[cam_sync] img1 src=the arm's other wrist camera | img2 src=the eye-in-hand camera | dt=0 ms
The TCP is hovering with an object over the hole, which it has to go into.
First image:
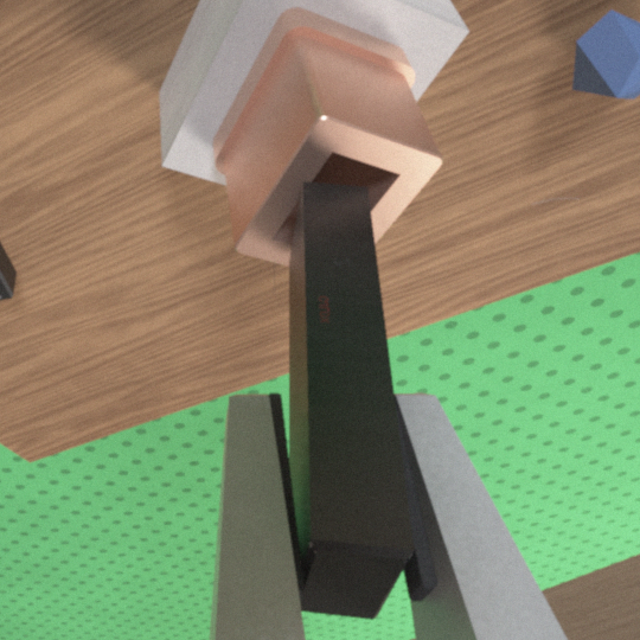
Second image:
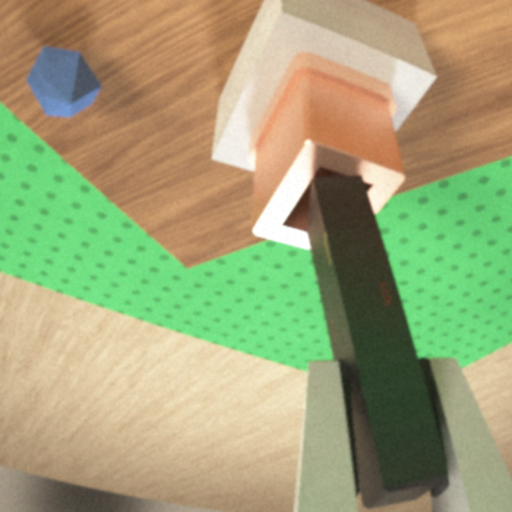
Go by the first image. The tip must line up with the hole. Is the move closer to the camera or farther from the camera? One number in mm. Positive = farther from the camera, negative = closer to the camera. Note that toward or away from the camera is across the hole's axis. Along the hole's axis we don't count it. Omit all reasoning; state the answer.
-2.2
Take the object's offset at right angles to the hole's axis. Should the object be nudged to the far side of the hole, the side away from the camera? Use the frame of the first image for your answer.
No
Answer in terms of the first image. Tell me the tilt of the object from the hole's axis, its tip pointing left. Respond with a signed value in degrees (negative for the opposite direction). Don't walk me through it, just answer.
-7
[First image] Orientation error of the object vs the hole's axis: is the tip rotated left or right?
right
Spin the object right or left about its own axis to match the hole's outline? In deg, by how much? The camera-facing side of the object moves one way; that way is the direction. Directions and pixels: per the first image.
22° right
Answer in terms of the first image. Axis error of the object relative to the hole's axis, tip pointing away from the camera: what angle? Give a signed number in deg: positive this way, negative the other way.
5
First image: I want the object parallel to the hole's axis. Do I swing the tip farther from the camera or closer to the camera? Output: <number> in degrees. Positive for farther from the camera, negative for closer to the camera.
-5
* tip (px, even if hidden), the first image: [326, 223]
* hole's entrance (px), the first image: [333, 208]
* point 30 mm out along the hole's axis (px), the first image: [366, 326]
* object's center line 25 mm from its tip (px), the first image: [331, 315]
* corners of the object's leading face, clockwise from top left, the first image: [306, 182], [361, 187], [344, 260], [293, 256]
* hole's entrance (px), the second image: [325, 205]
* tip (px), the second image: [332, 202]
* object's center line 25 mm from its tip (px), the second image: [354, 286]
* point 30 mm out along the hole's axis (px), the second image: [332, 305]
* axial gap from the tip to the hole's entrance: 1.3 mm
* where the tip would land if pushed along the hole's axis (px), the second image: [331, 198]
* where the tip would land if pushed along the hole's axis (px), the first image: [325, 218]
